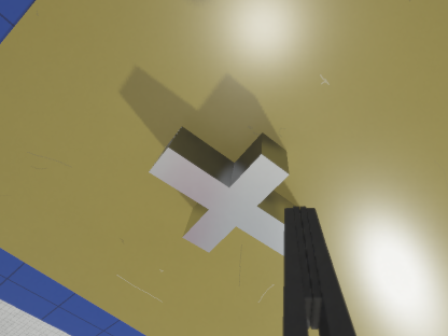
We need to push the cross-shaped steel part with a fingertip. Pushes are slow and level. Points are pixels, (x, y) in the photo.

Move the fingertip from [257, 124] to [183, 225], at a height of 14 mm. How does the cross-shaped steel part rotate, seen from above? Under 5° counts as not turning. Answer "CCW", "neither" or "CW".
CCW
